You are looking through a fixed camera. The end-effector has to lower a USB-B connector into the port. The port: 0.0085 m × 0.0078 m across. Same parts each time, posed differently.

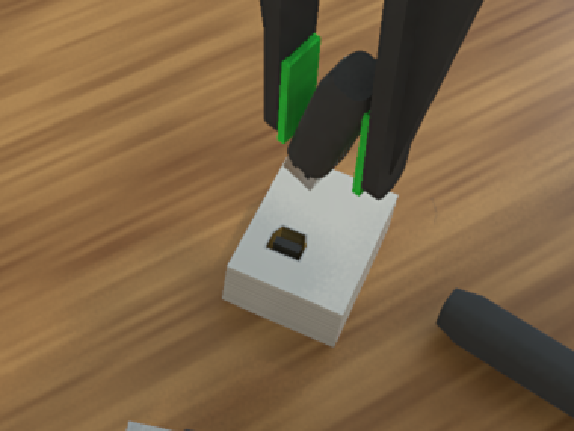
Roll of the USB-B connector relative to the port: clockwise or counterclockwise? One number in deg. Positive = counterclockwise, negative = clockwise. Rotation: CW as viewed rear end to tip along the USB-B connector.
-17.1
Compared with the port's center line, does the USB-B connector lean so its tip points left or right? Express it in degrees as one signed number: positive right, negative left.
-6.2
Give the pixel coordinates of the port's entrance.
[288, 242]
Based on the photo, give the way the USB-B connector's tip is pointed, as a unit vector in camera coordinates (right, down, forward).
[-0.04, 0.38, 0.93]

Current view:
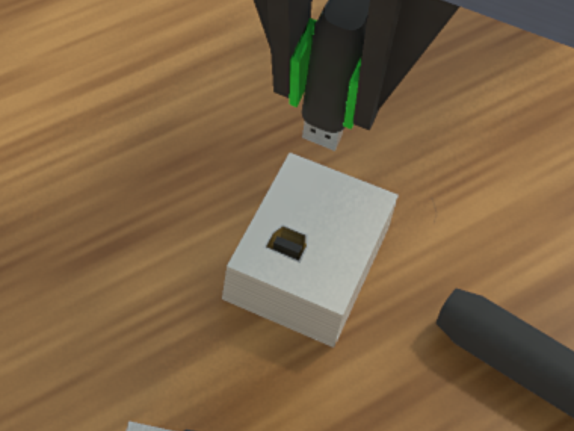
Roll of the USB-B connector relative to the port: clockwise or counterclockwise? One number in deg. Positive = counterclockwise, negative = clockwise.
0.4
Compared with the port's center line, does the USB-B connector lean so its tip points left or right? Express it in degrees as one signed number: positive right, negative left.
0.7
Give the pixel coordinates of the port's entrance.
[288, 242]
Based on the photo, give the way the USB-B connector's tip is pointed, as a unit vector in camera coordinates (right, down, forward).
[0.05, 0.48, 0.87]

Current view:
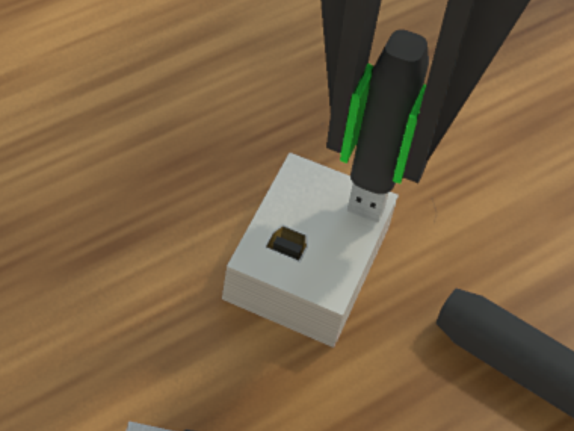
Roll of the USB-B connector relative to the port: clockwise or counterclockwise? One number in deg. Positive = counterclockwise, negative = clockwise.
0.0
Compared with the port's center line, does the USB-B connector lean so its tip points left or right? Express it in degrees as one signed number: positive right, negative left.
0.9
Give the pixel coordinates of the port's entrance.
[288, 242]
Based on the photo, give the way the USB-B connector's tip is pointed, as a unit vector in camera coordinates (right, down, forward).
[-0.02, 0.72, 0.70]

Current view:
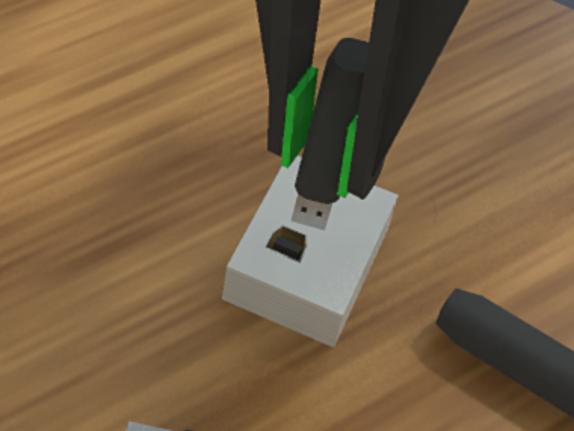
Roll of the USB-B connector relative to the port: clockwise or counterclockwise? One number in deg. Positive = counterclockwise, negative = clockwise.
10.2
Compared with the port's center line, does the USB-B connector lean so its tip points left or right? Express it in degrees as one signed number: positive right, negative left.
-2.0
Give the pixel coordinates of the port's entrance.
[288, 242]
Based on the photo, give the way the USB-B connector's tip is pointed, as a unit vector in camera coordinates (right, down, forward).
[-0.06, 0.68, 0.73]

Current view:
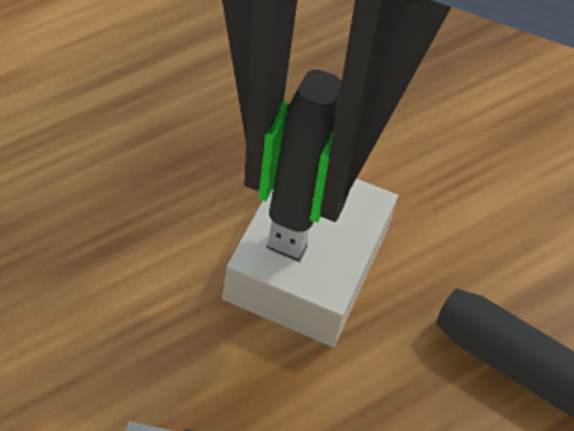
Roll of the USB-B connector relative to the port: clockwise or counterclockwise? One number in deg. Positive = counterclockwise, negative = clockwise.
0.0
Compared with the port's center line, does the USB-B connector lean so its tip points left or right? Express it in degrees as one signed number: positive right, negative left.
0.0
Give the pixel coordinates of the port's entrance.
[288, 242]
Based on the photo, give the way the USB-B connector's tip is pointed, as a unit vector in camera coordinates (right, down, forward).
[-0.03, 0.69, 0.72]

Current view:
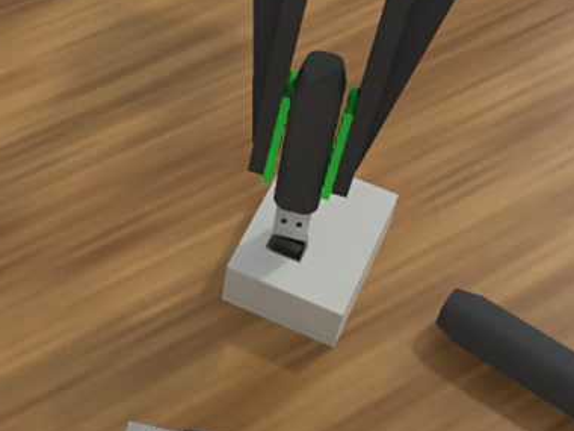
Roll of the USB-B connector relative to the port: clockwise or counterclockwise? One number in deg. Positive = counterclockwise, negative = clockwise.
10.7
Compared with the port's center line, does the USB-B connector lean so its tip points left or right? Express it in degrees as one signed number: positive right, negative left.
0.0
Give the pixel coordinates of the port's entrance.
[288, 242]
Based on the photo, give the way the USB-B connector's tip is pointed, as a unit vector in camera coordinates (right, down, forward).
[-0.03, 0.69, 0.72]

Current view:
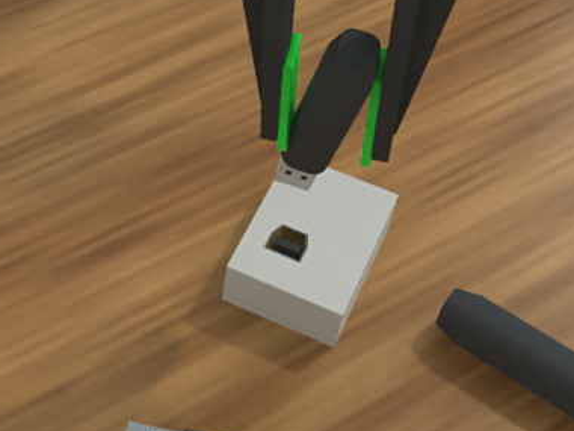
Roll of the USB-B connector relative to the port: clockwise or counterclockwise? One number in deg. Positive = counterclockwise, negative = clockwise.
10.7
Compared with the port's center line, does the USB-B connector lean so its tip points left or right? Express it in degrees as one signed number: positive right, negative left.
-8.0
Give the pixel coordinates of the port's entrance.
[288, 242]
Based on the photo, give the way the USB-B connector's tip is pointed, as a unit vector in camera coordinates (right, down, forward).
[-0.11, 0.49, 0.86]

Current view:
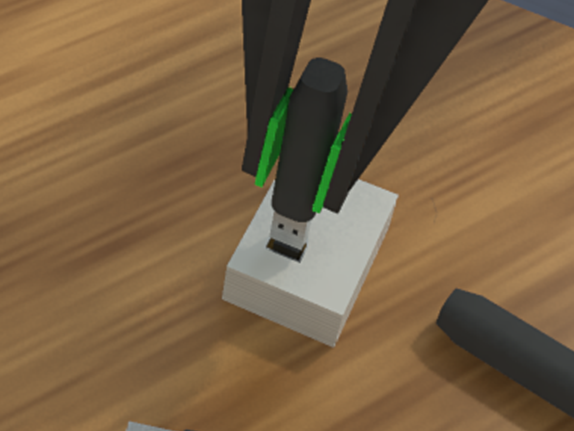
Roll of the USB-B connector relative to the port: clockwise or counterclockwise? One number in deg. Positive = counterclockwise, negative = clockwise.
0.0
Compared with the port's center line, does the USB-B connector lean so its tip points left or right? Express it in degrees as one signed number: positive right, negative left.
0.0
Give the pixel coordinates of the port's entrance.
[288, 242]
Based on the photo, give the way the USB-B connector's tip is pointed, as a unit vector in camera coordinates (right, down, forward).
[-0.03, 0.69, 0.72]
